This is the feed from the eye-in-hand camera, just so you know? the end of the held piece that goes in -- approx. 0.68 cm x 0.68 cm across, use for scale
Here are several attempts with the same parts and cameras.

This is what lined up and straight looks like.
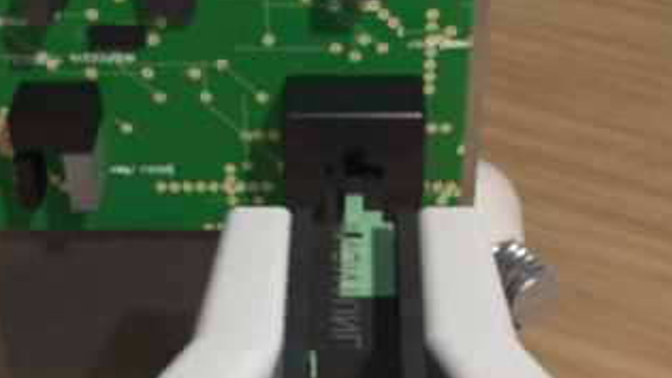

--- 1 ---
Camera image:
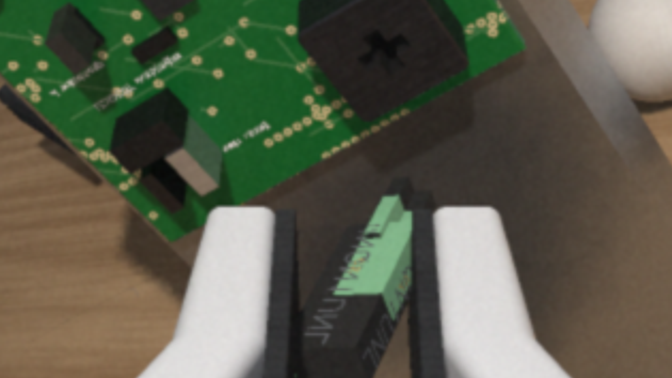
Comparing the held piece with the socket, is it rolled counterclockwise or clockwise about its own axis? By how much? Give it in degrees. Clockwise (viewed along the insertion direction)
Clockwise, 13°
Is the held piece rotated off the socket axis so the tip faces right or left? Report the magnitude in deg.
Right, 20°
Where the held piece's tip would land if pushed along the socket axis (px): (398, 70)

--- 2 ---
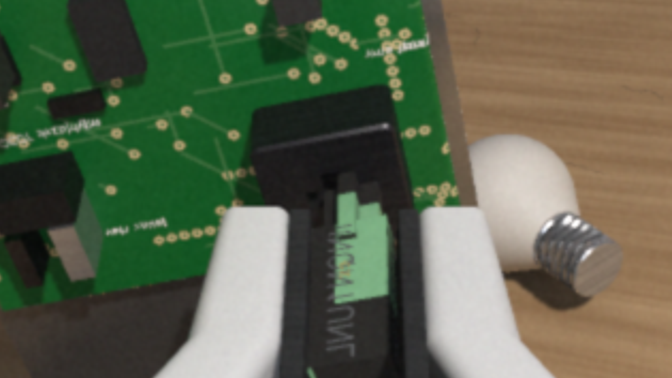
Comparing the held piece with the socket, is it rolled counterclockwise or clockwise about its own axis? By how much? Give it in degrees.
Counterclockwise, 3°
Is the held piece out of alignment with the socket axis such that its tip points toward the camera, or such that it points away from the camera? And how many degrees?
Toward, 4°
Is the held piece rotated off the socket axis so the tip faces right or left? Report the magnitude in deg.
Right, 2°
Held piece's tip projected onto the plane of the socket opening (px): (353, 187)

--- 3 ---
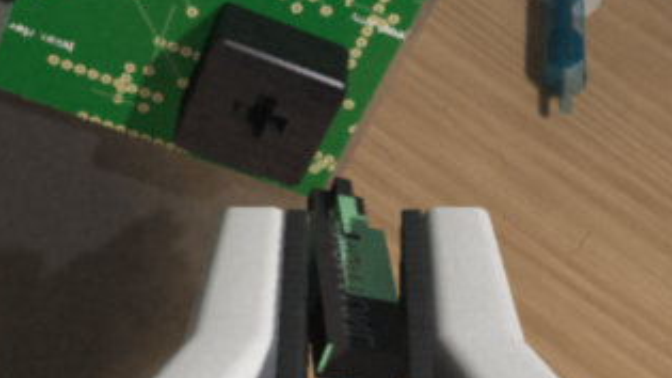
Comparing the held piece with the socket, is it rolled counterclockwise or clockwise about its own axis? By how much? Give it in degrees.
Counterclockwise, 6°
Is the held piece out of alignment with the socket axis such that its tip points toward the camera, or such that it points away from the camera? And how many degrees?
Away, 2°
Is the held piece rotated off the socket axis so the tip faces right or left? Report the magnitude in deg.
Left, 7°
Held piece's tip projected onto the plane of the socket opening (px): (336, 145)

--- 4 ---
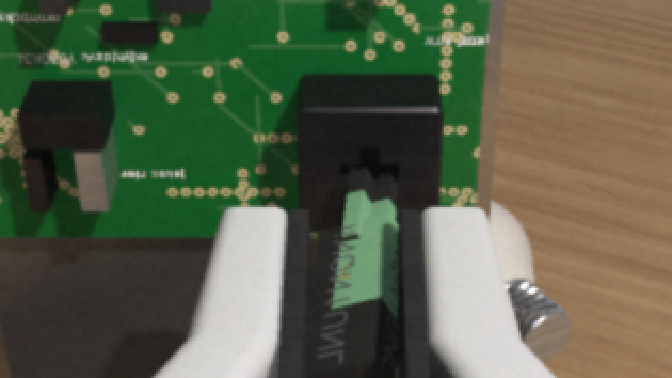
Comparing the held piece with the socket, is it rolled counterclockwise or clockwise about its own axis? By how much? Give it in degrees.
Counterclockwise, 25°
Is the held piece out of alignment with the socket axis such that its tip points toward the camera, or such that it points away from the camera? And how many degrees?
Toward, 12°
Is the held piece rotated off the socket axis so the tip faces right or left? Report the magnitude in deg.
Right, 6°
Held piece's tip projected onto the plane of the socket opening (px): (369, 173)

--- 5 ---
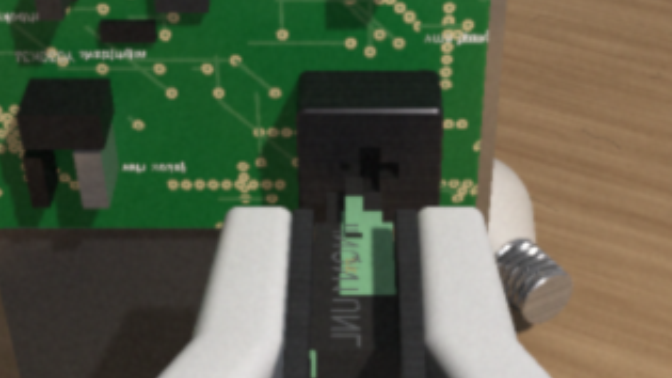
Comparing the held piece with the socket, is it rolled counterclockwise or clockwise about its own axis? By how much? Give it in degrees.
0°
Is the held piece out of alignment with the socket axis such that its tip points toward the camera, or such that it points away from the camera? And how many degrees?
0°
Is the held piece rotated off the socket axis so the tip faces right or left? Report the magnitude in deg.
0°
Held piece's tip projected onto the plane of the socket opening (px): (353, 183)

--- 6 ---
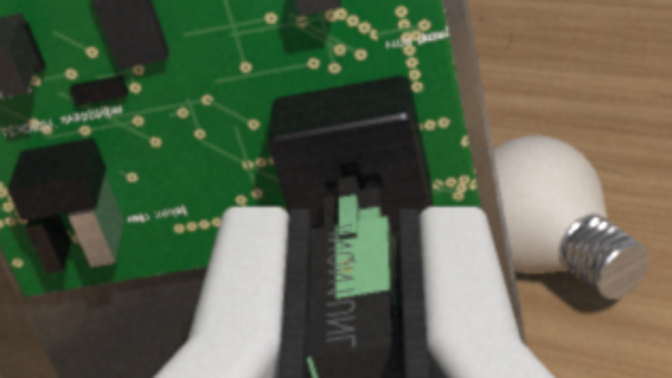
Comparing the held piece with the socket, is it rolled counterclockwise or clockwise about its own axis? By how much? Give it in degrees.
0°
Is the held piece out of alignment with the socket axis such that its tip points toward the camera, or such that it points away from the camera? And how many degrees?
0°
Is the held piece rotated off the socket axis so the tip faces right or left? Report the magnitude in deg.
0°
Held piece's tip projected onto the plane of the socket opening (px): (353, 187)

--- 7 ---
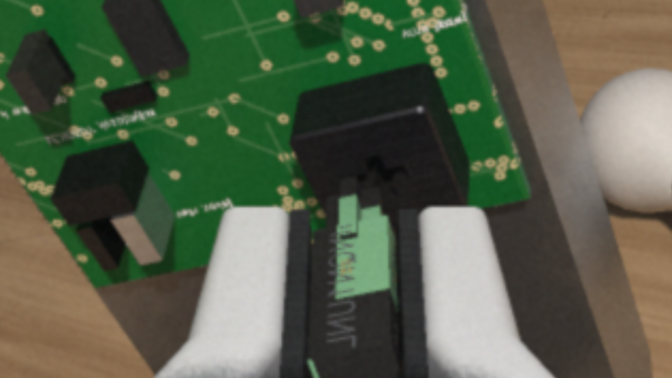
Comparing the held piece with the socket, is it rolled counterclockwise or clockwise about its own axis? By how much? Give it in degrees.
Clockwise, 5°
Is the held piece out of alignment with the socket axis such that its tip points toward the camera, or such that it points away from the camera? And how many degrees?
Away, 6°
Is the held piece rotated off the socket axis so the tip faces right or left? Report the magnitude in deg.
Left, 5°
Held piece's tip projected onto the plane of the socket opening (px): (356, 188)
